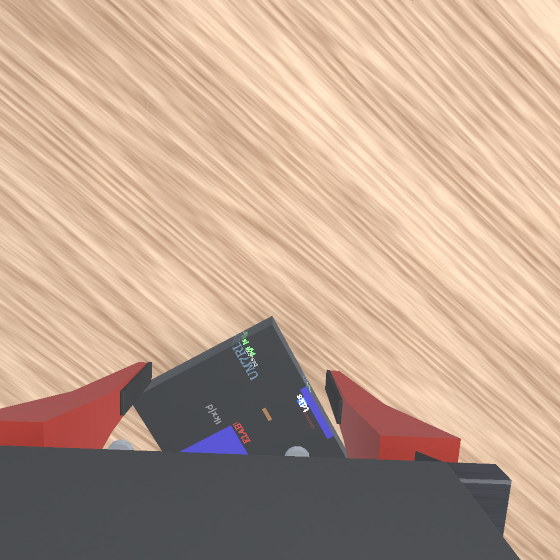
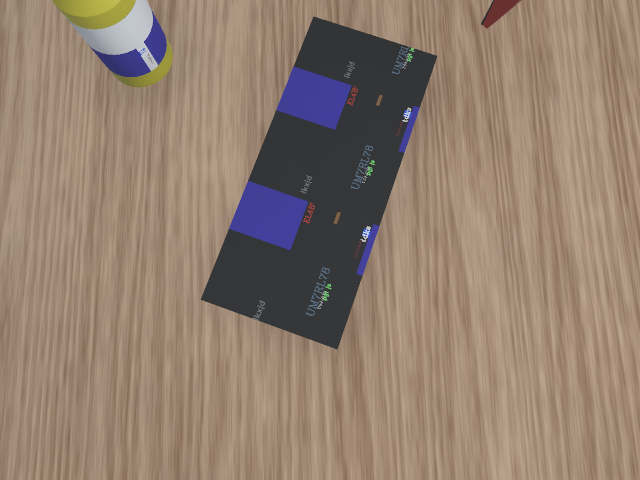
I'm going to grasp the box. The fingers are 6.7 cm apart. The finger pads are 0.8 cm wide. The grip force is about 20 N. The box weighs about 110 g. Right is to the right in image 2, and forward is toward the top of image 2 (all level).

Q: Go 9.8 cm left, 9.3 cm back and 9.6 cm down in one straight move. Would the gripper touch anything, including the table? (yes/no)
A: yes
